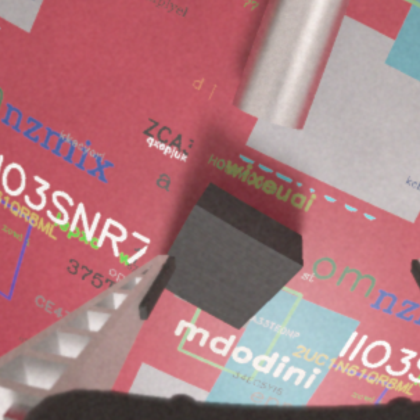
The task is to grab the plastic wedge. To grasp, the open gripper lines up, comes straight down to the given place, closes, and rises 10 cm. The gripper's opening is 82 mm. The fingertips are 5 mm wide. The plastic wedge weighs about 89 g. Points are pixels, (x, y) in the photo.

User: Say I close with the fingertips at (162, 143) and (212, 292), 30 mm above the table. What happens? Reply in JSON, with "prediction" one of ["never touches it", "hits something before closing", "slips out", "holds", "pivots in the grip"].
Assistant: {"prediction": "slips out"}
